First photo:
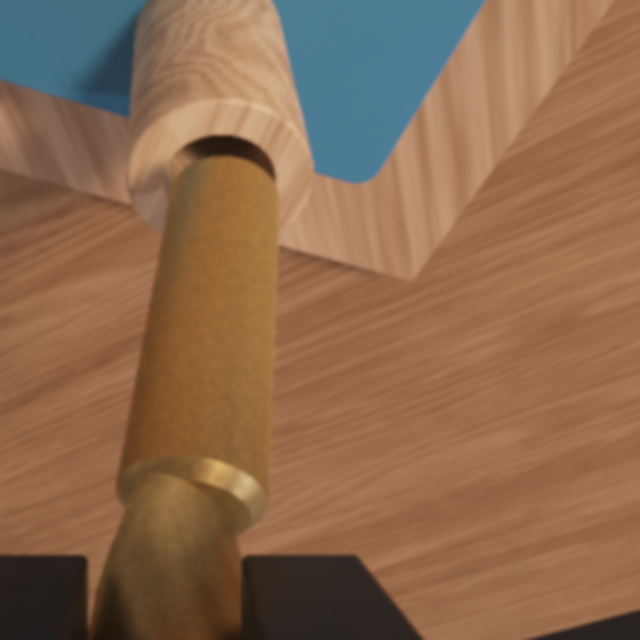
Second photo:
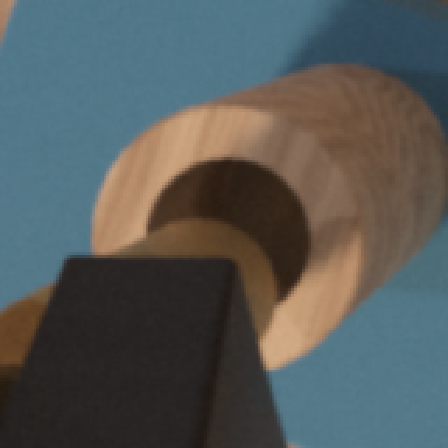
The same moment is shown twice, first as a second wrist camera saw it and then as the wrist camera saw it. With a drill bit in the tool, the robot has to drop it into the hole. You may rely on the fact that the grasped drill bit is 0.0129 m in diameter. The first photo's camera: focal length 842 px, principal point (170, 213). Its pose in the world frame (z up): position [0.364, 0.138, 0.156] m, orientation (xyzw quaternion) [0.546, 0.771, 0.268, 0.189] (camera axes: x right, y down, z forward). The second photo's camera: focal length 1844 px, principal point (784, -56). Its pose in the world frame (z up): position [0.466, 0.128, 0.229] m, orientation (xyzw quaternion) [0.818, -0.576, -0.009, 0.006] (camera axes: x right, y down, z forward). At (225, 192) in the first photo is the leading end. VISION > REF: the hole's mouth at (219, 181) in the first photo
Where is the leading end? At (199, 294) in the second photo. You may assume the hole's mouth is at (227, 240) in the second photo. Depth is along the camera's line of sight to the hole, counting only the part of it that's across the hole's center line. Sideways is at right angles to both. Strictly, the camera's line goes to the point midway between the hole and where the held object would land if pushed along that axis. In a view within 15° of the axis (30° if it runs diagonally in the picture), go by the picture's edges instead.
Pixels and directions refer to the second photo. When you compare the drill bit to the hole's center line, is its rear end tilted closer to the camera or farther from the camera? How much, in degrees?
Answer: 8° closer
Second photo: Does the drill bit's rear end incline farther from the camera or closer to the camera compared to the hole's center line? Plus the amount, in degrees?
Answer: 8° closer
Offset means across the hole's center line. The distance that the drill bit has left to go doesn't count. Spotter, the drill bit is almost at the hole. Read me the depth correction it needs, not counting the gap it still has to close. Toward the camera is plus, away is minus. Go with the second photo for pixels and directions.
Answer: +2.0 mm
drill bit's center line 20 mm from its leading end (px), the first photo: (211, 320)
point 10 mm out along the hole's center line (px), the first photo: (223, 231)
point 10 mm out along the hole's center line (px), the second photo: (190, 262)
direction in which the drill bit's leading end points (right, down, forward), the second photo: [-0.12, 0.04, 0.99]
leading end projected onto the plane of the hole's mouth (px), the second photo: (225, 278)
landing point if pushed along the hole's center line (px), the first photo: (222, 160)
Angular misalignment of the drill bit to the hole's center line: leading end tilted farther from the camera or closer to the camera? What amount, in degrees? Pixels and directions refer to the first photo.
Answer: 3° closer
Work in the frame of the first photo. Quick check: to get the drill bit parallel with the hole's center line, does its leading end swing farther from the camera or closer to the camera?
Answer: farther
